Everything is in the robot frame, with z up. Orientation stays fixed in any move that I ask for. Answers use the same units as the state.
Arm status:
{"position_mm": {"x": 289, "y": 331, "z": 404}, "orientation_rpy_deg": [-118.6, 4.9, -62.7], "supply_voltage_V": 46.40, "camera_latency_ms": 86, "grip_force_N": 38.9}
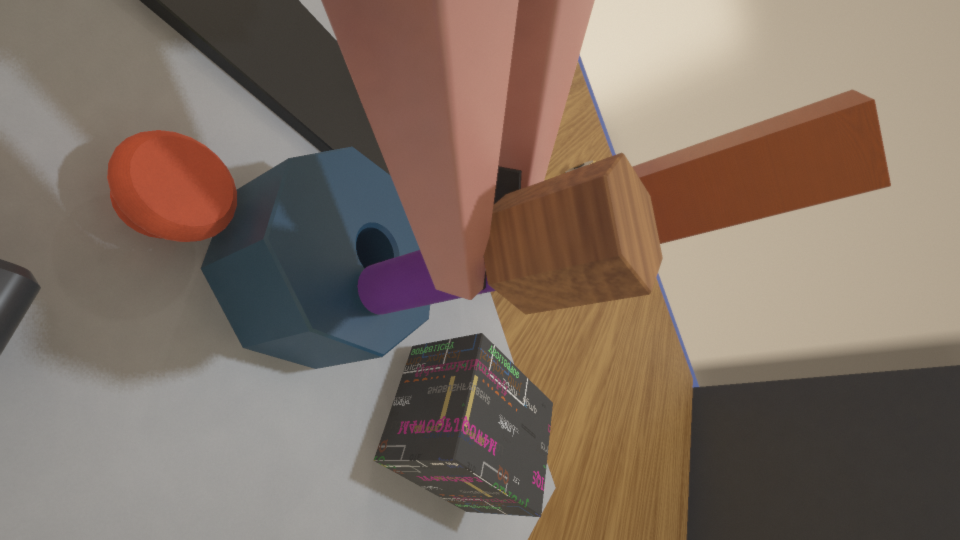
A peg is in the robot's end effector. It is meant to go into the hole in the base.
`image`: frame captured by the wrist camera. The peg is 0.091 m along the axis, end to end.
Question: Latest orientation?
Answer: [-118.6, 4.9, -62.7]

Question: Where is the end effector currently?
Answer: {"x": 289, "y": 331, "z": 404}
